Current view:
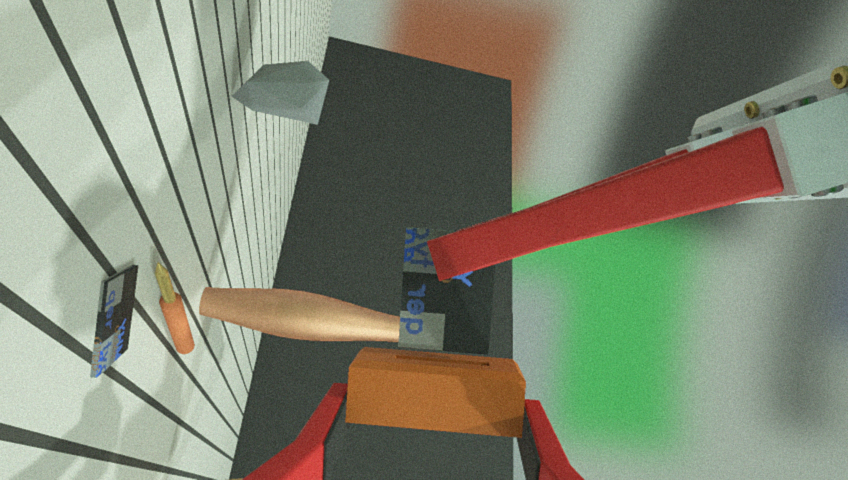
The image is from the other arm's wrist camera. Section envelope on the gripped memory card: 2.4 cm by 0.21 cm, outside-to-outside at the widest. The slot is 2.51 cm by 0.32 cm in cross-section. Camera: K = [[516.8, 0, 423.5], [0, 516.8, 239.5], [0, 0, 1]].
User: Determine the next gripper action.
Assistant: It's lined up and straight, so guide it straight in.
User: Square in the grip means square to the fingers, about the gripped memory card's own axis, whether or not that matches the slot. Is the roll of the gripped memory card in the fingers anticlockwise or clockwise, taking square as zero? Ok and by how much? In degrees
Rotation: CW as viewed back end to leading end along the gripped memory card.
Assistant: 0°
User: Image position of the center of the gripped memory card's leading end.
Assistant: (443, 350)
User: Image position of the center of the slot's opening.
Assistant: (442, 360)
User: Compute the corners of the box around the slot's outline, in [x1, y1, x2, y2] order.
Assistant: [394, 354, 489, 366]
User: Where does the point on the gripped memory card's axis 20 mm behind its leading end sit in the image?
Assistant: (448, 275)
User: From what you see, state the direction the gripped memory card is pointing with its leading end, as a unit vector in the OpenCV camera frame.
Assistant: [-0.07, 1.00, 0.04]
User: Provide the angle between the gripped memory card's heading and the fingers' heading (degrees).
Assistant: 68
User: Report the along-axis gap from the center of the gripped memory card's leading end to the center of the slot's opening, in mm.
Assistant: 2.8
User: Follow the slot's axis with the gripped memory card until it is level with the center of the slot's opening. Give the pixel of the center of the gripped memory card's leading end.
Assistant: (442, 360)
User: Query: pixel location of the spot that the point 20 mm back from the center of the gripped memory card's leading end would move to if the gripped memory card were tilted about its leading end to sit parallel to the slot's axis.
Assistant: (448, 275)
